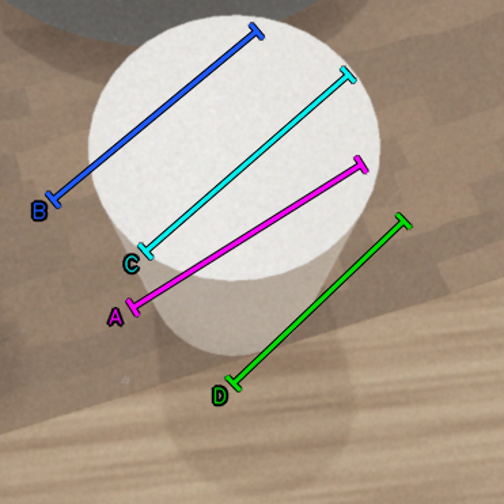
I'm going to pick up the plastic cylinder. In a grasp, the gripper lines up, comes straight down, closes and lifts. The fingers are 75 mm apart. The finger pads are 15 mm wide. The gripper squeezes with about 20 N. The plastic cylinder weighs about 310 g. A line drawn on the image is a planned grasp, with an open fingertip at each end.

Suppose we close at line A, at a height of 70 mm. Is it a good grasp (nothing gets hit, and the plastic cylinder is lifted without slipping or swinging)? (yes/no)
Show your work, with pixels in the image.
Open fingertips: (132, 307) and (361, 164)
Way in: clear.
The fingers overlap it by 32 mm from their tips.
Width at the pads: 63 mm
Once gripped, the pads press on it about 10° from head-on.
Weight: about 310 g
Center of mass: (233, 224), 11 mm horizontally from the middle of where it's gripped
The pads can hold that.
Answer: yes
